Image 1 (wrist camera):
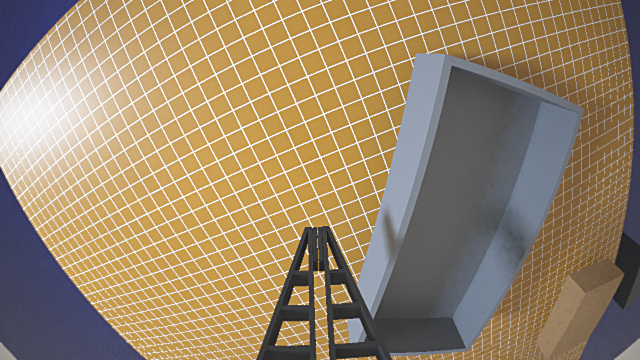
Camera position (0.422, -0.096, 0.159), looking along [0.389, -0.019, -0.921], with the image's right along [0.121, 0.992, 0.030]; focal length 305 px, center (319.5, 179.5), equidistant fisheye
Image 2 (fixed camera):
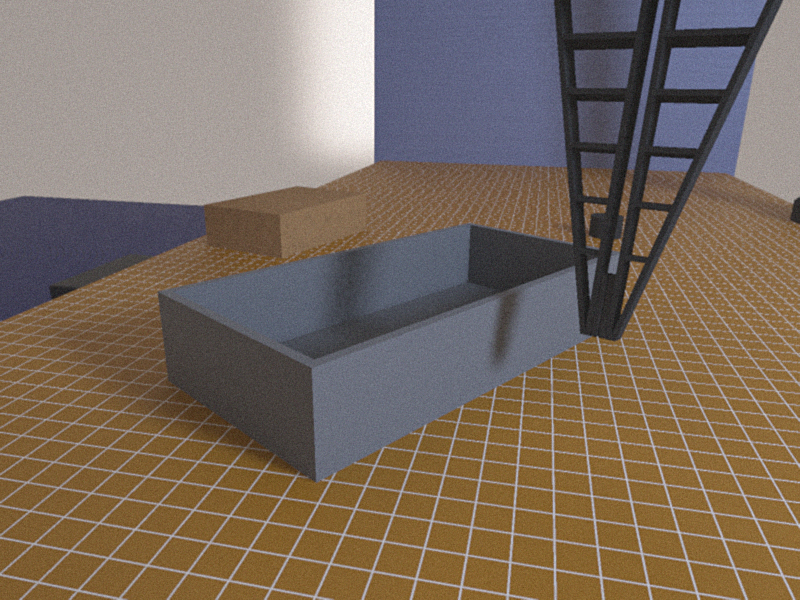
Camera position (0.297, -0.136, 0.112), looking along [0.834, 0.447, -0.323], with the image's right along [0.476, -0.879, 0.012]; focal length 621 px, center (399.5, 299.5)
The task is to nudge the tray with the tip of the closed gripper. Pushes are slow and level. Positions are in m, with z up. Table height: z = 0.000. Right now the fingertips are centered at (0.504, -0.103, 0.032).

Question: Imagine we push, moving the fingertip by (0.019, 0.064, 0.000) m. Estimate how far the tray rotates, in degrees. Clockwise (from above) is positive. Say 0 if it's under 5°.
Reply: 0

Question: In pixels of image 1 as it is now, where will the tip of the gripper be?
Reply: (437, 244)
